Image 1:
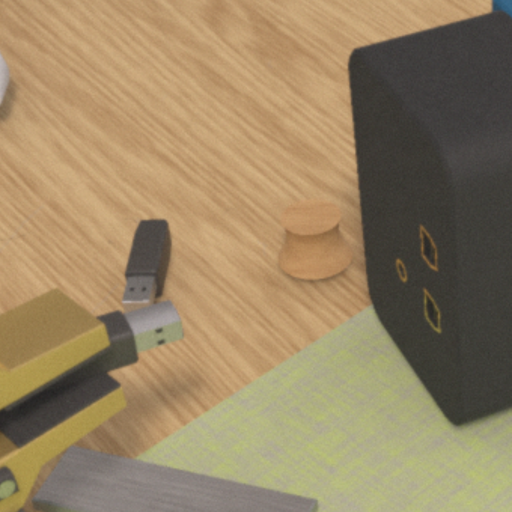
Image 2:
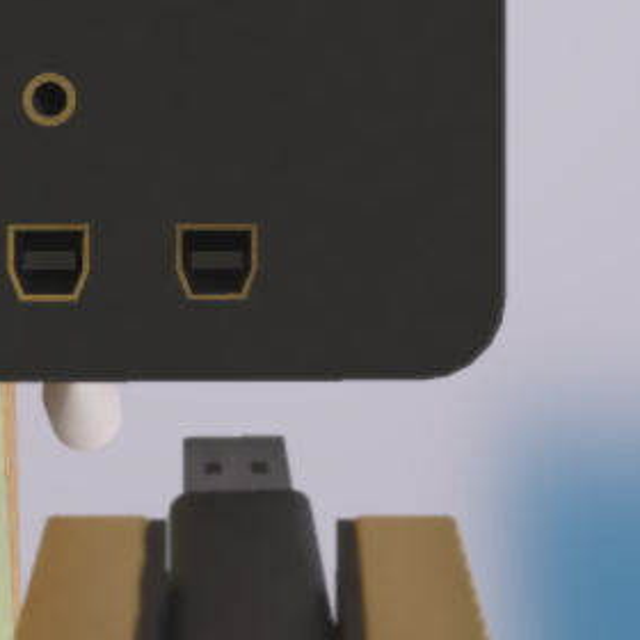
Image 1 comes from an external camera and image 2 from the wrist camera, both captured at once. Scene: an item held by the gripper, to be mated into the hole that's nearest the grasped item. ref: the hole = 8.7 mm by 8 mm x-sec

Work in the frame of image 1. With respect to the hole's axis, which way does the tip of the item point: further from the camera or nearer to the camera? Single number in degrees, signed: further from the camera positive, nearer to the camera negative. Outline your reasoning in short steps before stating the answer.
If it were straight, the item would be seen about 82° from end-on
It's seen about 79° from end-on
Its back end leans 82 - 79 = 3° nearer to the camera, so its tip points further from the camera
Answer: 3
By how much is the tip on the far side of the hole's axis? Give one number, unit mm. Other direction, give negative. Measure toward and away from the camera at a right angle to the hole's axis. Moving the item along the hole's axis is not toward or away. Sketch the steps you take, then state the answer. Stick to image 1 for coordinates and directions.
Image 1: tip at (177, 320), hole at (429, 249)
Image 2: tip at (232, 480), hole at (216, 261)
Let g be the gap along the axis, d the offset away from image 1's camera, and s the offset downward in image 1
s ≈ -1.8 mm
In image 1 it looks 62.7 mm out along the axis: 0.95 g + 0.31 d = 62.7
In image 2 it looks 16.6 mm out along the axis: 0.27 g - 0.74 d + 0.61 s = 16.6
Solving: g = 66.0 mm, d = 0.1 mm
Answer: 0.1
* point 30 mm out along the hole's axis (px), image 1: (318, 284)
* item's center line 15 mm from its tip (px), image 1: (117, 339)
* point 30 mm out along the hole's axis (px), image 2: (217, 344)
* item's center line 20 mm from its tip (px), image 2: (245, 623)
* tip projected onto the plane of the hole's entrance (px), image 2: (226, 250)
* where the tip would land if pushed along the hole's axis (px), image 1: (426, 243)
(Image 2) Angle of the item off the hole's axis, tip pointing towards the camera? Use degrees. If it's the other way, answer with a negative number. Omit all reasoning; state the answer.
2
